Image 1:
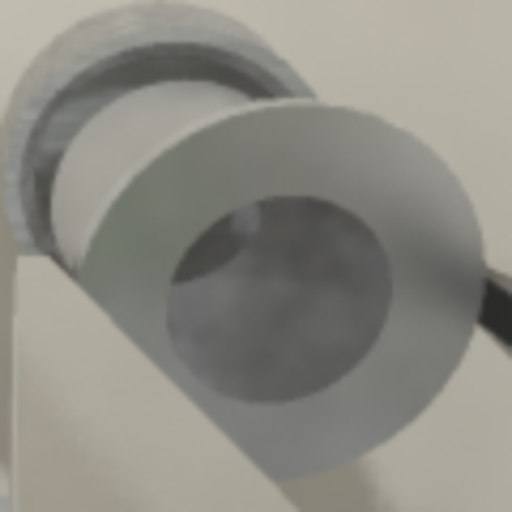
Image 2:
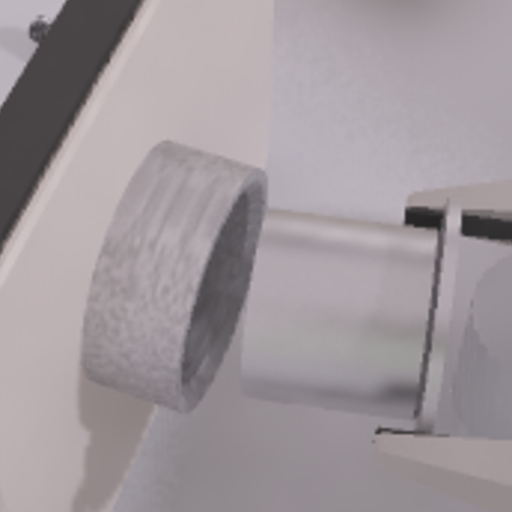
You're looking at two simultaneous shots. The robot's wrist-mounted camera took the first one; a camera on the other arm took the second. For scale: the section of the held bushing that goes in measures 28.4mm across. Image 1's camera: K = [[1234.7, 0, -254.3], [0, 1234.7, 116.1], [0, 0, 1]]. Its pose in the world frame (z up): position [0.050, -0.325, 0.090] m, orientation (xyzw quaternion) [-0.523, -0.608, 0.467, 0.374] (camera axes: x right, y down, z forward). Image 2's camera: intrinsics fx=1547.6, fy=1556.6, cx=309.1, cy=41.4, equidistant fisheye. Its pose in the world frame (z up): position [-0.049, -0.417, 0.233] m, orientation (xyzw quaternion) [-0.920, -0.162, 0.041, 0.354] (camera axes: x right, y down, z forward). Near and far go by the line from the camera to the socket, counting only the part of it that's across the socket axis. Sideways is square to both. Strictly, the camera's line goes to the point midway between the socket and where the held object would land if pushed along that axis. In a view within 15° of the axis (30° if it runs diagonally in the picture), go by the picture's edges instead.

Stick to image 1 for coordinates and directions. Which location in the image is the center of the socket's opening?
(167, 183)

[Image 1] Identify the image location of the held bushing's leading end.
(174, 199)

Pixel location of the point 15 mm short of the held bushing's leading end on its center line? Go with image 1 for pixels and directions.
(225, 249)

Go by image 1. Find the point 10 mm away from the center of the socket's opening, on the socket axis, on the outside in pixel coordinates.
(181, 214)

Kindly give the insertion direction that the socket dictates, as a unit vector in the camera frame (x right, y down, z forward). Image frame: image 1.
[0.17, -0.29, 0.94]

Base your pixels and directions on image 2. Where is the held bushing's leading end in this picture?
(256, 302)

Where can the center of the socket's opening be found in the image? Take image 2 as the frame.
(224, 291)

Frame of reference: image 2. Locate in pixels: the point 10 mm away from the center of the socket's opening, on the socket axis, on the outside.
(287, 312)

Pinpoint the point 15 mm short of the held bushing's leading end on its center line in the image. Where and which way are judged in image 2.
(356, 316)

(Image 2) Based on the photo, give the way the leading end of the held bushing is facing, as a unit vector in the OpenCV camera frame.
[-0.99, -0.13, 0.07]

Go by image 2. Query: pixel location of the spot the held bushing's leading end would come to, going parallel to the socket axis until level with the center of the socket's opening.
(224, 292)

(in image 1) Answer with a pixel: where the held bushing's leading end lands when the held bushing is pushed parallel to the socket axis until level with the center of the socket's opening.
(167, 184)

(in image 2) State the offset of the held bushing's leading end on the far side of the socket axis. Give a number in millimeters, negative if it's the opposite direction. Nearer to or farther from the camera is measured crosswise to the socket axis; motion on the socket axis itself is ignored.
0.1

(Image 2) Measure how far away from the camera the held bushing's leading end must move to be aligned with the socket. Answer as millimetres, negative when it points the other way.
-0.1

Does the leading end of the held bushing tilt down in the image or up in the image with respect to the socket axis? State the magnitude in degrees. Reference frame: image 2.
10 deg down

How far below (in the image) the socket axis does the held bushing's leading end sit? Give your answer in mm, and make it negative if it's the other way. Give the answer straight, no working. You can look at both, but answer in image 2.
0.1

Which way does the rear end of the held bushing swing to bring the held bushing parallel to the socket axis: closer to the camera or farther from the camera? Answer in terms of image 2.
closer

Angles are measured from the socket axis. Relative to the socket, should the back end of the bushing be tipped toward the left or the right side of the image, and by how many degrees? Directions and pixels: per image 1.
Toward the left side, 10 degrees

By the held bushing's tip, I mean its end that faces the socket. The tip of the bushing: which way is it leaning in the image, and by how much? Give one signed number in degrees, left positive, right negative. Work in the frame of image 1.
10°
